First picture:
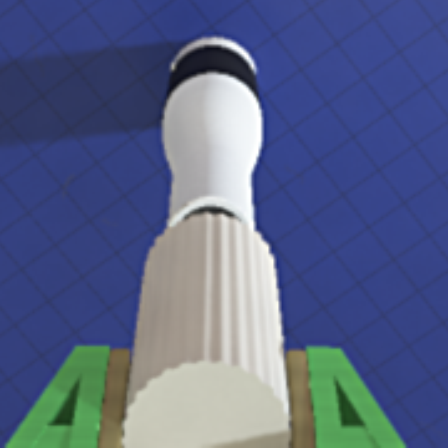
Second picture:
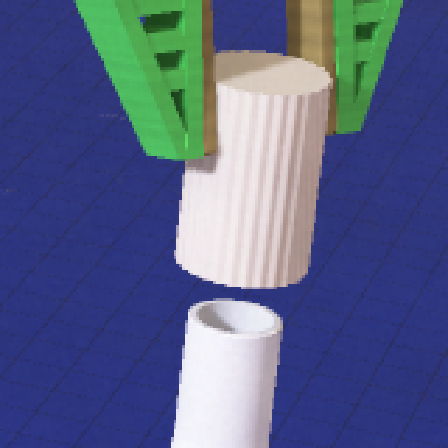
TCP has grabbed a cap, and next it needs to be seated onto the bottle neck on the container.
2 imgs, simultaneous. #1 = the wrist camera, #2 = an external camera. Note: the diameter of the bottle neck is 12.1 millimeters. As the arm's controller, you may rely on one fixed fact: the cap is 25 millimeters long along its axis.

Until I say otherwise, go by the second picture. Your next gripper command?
It's lined up and straight, so slide it straight on.
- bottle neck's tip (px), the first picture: (210, 238)
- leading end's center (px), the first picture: (209, 273)
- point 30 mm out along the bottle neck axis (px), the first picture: (208, 413)
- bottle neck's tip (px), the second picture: (235, 317)
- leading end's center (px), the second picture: (241, 262)
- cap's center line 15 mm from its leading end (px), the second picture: (254, 151)
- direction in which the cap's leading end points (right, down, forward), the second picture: [-0.08, 0.93, 0.35]
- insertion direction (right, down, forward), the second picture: [-0.08, 0.93, 0.35]
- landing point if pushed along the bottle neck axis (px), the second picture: (235, 317)
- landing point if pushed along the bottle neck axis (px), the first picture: (210, 239)
